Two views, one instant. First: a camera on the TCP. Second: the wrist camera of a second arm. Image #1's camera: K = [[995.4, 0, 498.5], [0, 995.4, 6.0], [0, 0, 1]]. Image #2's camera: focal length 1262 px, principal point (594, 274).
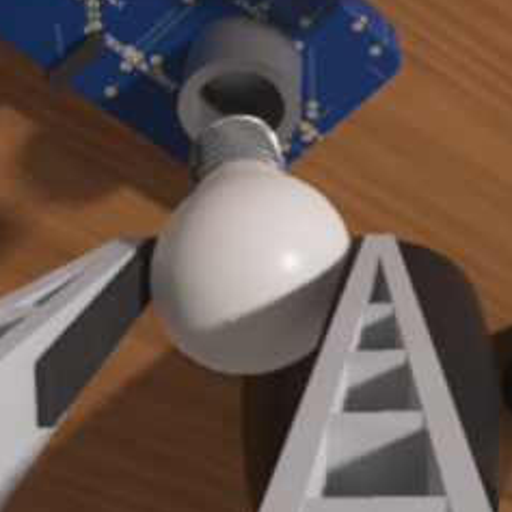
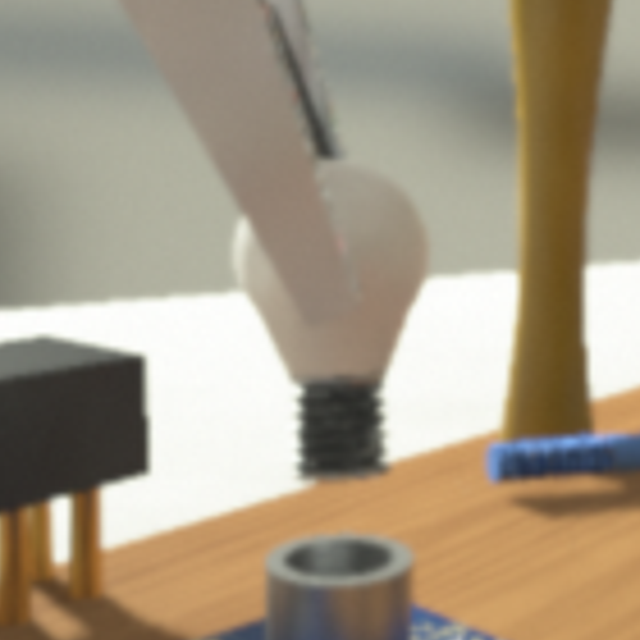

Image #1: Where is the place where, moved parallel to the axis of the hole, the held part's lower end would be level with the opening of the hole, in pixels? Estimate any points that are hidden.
(239, 109)
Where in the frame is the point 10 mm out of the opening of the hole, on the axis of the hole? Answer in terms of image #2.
(340, 475)
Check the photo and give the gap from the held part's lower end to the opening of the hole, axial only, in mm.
10.1 mm
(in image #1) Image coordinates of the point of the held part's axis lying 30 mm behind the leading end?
(257, 294)
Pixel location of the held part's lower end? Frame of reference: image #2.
(341, 475)
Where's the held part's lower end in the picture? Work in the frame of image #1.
(234, 150)
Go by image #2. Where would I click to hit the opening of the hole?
(339, 557)
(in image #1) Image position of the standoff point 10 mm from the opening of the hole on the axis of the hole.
(235, 149)
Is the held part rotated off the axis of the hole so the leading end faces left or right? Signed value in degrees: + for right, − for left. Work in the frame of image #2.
3
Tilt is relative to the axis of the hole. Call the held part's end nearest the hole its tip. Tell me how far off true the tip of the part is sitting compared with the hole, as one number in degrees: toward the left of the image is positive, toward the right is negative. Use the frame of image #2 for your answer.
-3°
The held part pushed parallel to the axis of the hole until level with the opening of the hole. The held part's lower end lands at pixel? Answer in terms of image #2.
(340, 558)
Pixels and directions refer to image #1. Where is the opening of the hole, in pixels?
(239, 109)
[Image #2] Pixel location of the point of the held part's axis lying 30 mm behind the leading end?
(332, 219)
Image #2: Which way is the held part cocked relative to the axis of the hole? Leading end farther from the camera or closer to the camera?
closer
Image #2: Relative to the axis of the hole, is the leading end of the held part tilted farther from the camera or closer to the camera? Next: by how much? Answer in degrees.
closer, 9 deg
